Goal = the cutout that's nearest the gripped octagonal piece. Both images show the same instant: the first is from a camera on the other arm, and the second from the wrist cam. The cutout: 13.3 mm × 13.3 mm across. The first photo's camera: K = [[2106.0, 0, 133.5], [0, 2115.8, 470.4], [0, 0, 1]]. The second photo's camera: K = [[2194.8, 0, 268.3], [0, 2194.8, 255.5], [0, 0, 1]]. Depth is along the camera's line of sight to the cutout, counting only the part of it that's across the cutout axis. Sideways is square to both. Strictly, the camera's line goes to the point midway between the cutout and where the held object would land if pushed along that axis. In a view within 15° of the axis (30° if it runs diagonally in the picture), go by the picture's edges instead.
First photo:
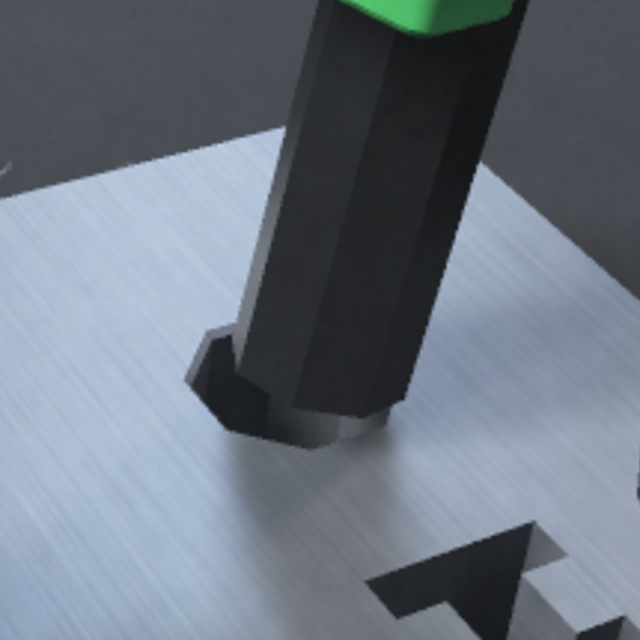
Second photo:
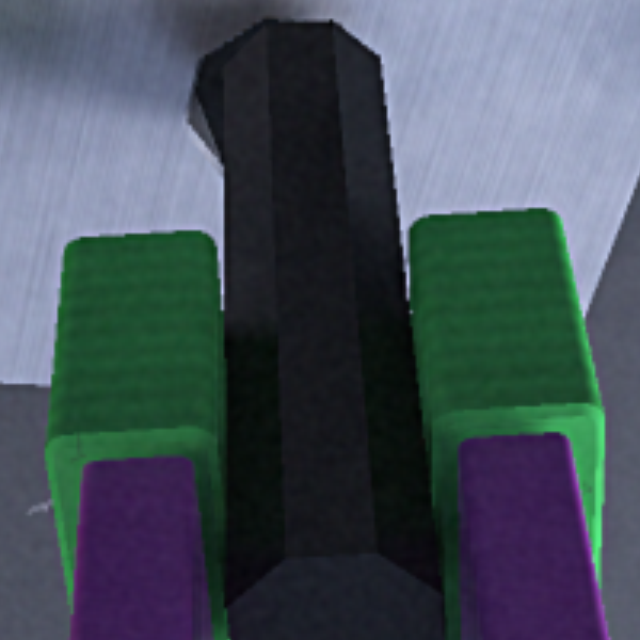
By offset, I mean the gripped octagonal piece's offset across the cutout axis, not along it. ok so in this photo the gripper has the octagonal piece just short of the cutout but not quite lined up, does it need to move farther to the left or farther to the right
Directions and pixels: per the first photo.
farther to the left
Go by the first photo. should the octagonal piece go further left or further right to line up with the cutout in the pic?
further left
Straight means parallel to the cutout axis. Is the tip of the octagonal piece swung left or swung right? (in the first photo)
It's swung left.
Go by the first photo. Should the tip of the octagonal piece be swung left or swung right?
It should be swung right.
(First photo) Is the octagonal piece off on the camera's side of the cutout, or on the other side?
the camera's side
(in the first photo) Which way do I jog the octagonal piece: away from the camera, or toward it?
away
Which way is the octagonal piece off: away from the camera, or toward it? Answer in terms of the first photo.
toward
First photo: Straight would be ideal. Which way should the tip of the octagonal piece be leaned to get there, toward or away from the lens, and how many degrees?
Away from the lens, 9.3°
